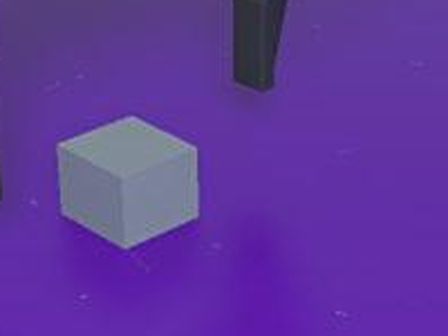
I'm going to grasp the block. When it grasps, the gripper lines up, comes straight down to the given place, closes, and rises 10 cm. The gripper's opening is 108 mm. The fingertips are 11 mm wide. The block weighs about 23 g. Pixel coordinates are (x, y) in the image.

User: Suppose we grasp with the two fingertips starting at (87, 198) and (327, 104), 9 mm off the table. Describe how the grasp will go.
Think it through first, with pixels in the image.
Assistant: Way in: a finger hits the block at (94, 160).
Answer: A finger hits the block on the way in.
